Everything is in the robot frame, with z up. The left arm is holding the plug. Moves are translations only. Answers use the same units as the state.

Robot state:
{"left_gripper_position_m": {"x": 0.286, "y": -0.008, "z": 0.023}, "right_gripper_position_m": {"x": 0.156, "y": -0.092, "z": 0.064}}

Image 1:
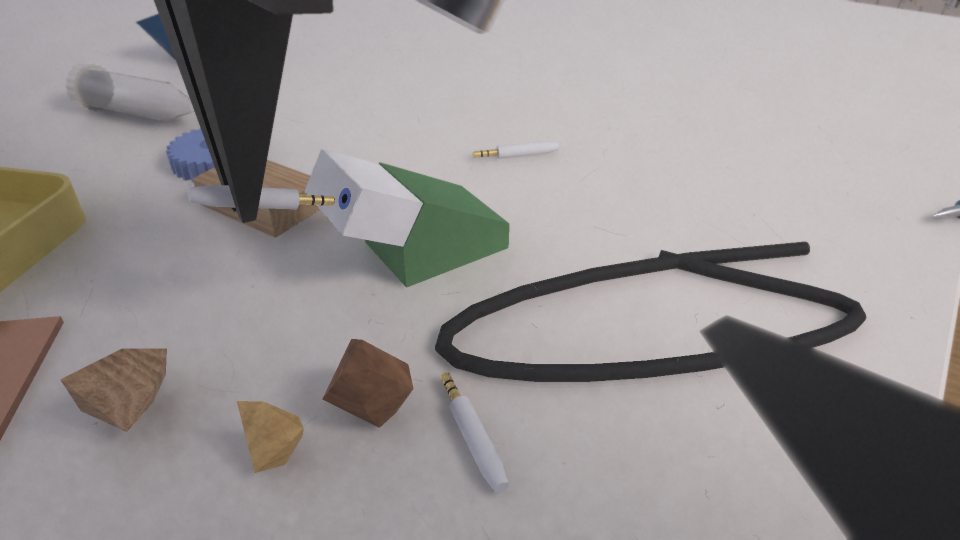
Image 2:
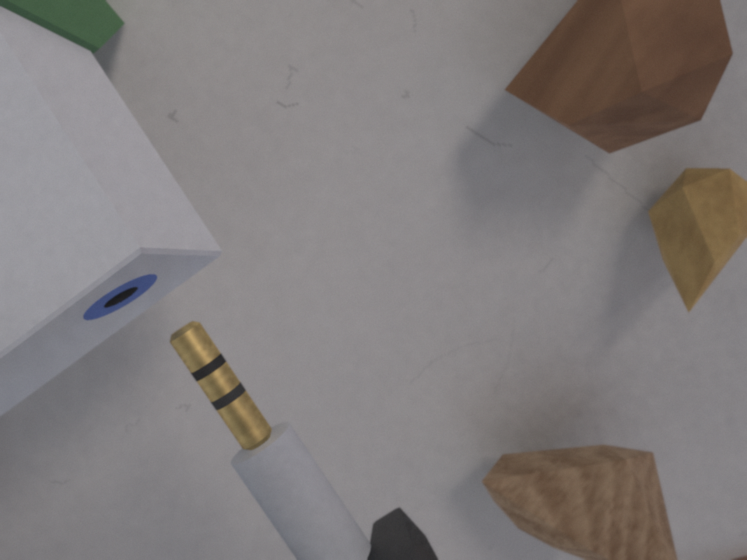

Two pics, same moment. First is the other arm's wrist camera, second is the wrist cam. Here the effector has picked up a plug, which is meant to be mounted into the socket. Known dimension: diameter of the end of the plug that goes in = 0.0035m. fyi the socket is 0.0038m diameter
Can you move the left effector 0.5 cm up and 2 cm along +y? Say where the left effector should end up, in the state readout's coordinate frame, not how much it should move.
{"x": 0.286, "y": 0.012, "z": 0.028}
